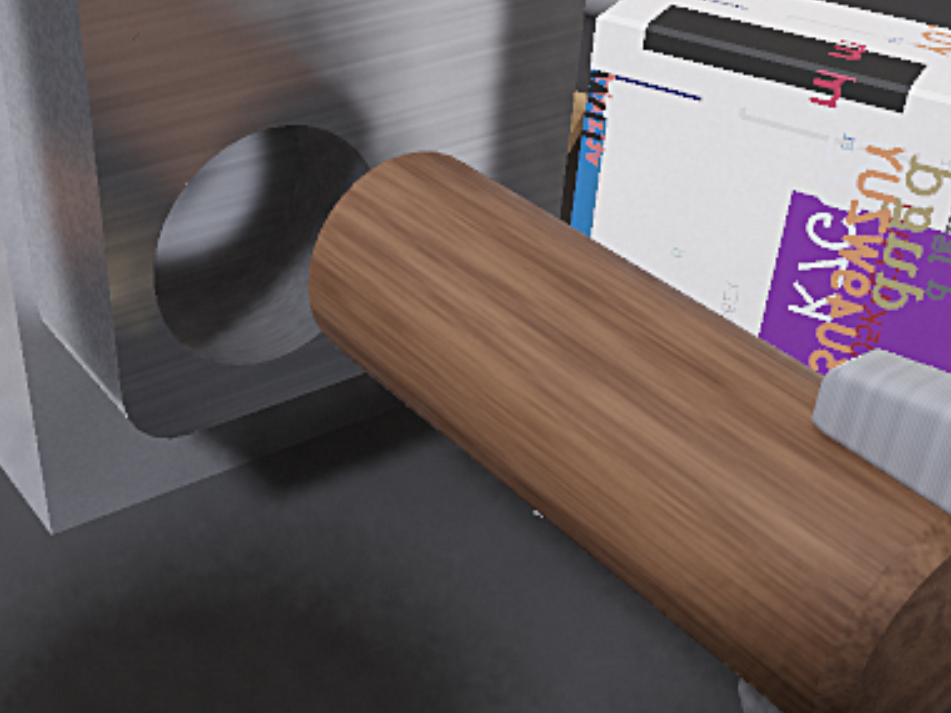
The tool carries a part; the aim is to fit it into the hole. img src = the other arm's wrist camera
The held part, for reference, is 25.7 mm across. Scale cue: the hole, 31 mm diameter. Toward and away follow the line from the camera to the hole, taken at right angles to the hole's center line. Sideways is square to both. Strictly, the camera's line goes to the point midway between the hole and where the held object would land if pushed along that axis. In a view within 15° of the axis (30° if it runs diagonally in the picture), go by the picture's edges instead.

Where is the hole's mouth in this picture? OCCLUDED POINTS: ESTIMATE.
(271, 250)
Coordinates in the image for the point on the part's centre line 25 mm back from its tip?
(526, 344)
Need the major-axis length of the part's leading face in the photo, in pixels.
187
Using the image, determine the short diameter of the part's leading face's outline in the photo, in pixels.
137
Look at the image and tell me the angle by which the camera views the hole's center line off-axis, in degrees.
41.1
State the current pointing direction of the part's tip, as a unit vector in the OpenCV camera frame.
[-0.56, -0.51, 0.65]
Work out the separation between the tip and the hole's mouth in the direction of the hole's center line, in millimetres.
10
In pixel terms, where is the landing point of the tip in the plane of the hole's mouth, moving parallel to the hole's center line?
(345, 215)
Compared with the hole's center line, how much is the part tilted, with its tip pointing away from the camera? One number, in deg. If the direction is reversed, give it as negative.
2.3
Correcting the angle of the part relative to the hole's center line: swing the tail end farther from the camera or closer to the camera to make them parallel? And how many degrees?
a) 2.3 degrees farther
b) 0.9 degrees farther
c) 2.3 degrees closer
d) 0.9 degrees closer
a
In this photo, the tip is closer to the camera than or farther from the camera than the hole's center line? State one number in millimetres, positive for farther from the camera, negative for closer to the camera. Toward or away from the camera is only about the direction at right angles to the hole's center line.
6
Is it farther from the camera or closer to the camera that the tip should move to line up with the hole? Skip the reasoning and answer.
Closer
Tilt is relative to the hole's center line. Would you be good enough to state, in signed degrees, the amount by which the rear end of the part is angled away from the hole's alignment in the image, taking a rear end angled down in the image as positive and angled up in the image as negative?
-2.0°
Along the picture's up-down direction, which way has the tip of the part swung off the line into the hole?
Downward
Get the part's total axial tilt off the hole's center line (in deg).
3.0
